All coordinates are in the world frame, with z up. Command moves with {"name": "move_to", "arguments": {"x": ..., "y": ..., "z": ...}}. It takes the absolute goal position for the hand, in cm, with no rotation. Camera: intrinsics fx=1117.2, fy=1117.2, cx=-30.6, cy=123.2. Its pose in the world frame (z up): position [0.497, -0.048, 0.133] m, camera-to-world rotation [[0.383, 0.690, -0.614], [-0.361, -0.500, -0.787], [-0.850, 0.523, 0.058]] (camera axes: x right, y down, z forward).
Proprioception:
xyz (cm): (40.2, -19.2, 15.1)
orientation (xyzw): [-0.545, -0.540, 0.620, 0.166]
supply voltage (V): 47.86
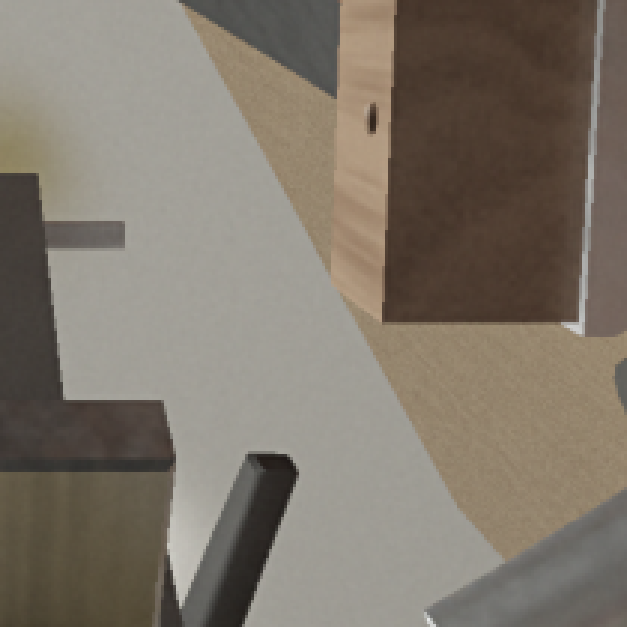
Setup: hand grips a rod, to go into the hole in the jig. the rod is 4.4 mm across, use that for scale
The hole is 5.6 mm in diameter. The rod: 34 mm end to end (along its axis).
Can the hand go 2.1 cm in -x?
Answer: {"name": "move_to", "arguments": {"x": 38.1, "y": -19.2, "z": 15.1}}

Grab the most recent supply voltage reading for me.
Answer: 47.86 V
